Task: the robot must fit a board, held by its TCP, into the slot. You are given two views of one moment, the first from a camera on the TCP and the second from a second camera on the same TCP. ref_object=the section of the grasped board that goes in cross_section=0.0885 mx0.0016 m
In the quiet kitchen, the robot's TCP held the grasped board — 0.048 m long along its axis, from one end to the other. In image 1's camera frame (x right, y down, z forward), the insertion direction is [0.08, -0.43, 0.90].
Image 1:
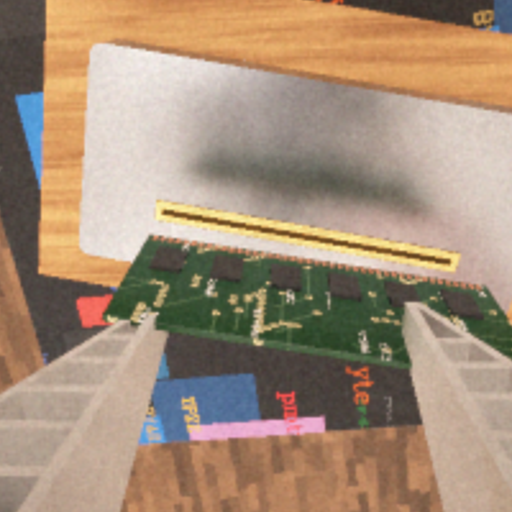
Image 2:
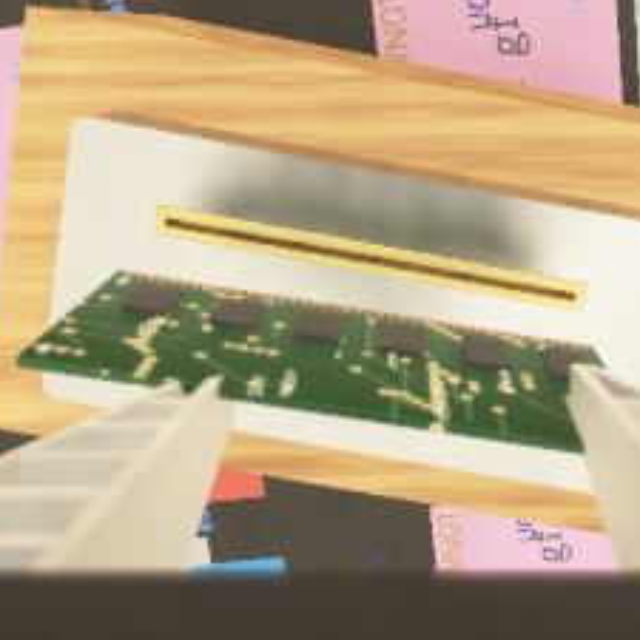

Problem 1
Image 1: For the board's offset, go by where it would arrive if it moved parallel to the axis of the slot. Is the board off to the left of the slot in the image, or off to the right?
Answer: It's off to the right.

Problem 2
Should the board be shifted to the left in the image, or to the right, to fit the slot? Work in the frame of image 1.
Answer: It should be shifted to the left.

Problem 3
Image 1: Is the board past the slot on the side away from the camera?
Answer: No

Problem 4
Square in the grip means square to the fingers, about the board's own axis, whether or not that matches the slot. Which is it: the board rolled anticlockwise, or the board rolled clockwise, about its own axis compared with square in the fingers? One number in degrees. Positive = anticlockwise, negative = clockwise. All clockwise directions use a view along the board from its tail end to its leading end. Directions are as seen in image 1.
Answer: -9

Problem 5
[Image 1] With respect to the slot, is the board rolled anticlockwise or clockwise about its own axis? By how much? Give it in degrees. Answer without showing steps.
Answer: 1 degree anticlockwise

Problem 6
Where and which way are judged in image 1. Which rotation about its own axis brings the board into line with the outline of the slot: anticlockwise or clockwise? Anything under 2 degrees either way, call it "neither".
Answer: neither
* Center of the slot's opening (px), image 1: [306, 237]
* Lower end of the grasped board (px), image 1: [316, 262]
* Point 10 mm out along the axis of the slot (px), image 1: [307, 248]
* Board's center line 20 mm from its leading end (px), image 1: [319, 293]
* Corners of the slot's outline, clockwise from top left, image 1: [167, 209], [446, 258], [444, 264], [167, 215]
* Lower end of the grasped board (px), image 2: [357, 312]
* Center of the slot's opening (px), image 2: [372, 259]
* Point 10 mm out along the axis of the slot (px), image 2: [370, 271]
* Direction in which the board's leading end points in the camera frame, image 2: [0.00, -0.22, 0.98]
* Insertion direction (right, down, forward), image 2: [0.00, -0.22, 0.98]
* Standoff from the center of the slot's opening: 28.7 mm
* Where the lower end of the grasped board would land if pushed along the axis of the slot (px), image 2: [363, 274]
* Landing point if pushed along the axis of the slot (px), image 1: [313, 227]
